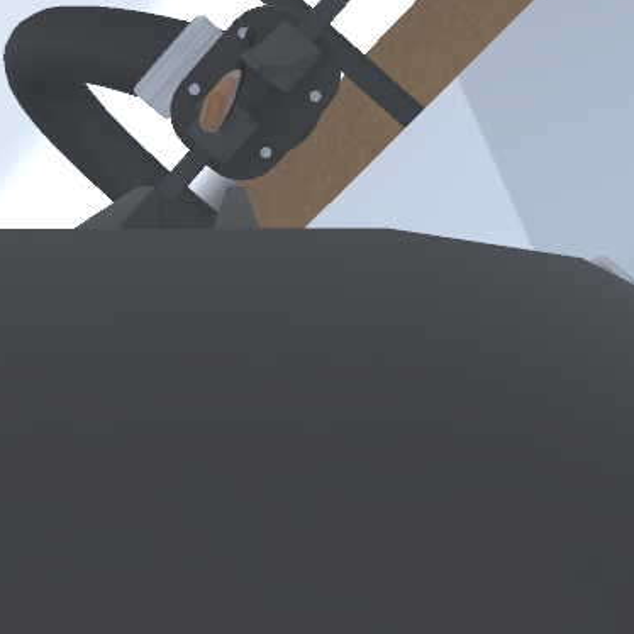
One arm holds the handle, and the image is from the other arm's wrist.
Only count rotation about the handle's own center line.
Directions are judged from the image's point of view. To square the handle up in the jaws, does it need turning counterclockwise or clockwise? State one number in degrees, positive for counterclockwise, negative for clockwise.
-25.1
